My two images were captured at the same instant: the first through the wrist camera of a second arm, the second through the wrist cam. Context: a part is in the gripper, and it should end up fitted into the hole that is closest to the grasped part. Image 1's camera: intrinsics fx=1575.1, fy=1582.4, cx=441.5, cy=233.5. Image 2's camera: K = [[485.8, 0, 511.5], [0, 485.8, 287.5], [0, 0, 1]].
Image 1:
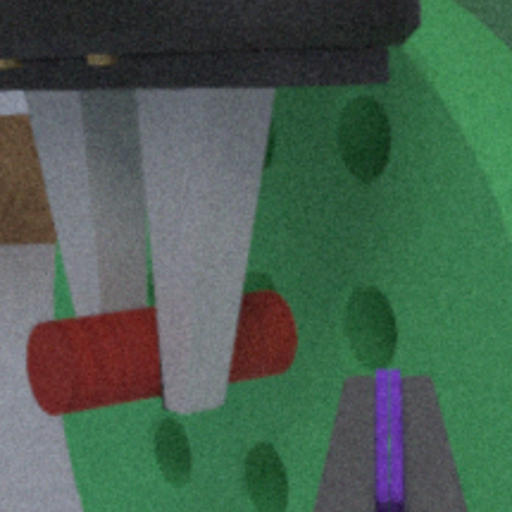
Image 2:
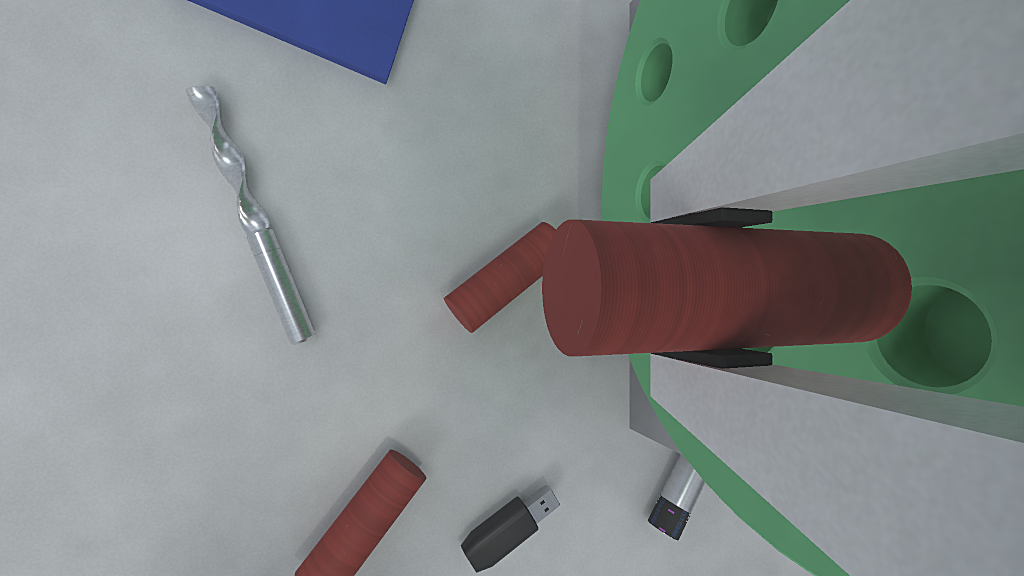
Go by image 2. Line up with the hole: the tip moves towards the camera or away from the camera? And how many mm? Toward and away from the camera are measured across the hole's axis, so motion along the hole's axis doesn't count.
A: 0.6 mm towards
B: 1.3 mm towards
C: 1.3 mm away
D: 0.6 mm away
C

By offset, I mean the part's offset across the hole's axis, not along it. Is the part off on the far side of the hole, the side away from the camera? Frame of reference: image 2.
No

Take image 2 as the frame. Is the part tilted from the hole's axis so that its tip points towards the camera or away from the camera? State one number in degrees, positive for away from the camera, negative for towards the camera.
0

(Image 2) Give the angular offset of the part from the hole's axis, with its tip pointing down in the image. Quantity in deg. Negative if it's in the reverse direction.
0
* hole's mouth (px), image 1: (365,328)
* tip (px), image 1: (271,332)
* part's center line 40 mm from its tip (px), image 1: (92,361)
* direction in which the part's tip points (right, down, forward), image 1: [0.74, -0.09, 0.66]
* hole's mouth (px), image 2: (922,335)
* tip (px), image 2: (852,288)
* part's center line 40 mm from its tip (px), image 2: (629,288)
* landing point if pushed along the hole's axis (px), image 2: (927,288)
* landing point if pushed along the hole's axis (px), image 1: (340,321)
